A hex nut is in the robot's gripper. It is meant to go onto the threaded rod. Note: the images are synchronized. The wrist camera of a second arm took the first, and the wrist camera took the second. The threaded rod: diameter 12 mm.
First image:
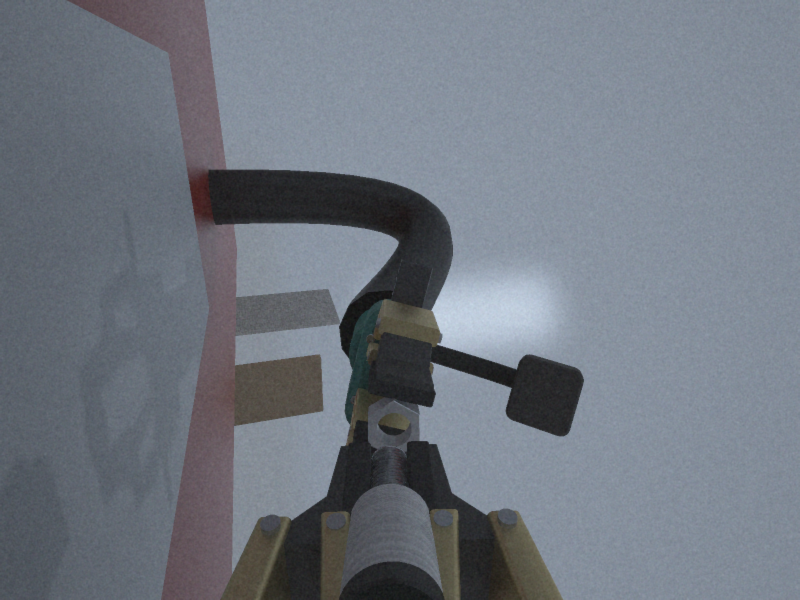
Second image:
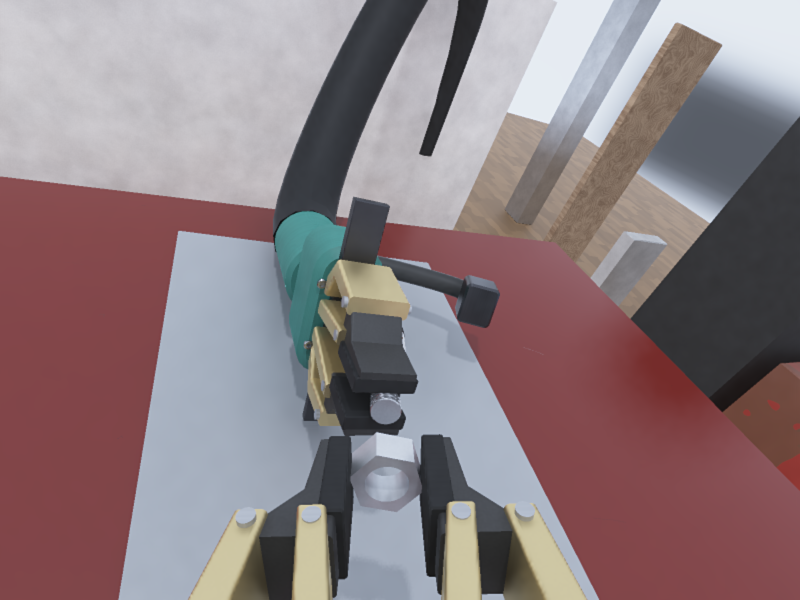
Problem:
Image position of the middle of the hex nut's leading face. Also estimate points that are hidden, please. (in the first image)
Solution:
(394, 429)
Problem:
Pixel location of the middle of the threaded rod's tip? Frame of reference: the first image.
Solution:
(389, 462)
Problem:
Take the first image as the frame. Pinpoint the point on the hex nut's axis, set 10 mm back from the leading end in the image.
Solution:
(393, 419)
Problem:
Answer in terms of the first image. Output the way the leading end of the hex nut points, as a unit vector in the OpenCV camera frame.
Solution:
[0.03, 0.11, -0.99]
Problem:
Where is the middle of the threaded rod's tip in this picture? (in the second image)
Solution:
(385, 411)
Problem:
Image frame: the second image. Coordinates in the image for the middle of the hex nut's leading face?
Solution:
(386, 459)
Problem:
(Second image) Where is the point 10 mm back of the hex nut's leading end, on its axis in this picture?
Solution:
(386, 484)
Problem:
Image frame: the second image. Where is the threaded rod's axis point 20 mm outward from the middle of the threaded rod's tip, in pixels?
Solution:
(386, 448)
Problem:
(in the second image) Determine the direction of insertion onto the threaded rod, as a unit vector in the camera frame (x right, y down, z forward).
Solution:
[-0.04, -0.38, 0.93]
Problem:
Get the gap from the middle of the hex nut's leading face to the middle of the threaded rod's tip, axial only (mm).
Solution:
27.3
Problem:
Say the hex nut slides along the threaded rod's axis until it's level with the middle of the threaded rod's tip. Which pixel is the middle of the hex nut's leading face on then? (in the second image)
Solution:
(385, 407)
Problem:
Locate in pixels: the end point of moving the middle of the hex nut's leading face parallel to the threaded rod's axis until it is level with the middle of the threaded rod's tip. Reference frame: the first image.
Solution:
(395, 464)
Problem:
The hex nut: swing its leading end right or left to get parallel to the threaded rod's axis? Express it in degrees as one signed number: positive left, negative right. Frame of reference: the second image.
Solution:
0
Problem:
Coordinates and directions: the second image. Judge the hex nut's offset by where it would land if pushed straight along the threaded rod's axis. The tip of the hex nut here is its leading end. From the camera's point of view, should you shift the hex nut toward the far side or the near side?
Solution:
The far side
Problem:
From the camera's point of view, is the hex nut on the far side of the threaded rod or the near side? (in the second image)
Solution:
The near side
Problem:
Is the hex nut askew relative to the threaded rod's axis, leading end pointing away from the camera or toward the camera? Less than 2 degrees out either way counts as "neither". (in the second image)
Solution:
neither
